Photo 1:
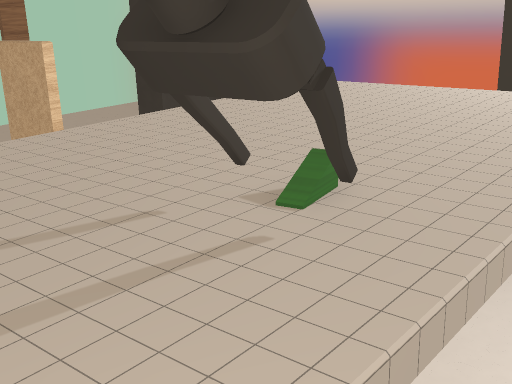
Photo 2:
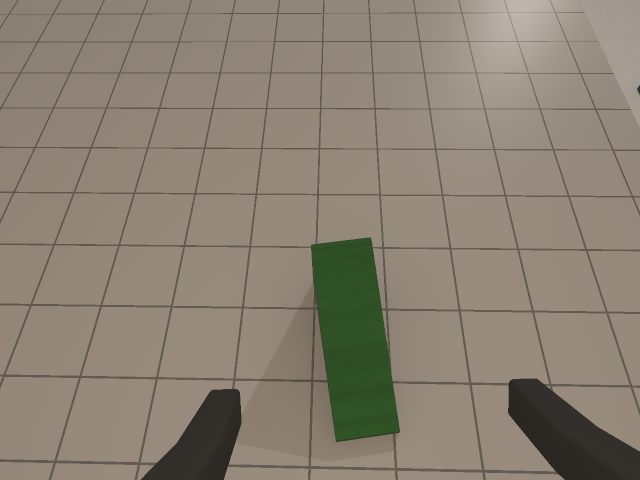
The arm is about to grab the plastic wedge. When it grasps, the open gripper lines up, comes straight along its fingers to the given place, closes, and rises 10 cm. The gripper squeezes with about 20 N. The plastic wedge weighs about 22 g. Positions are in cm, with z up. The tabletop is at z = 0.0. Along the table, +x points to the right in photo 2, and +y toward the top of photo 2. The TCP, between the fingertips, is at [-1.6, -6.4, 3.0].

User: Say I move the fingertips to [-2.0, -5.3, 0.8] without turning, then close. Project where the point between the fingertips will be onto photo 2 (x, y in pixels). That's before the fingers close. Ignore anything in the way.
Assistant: [357, 385]

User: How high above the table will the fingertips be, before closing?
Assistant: 0.8 cm

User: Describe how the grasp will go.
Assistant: It's held firmly, and lifts cleanly.
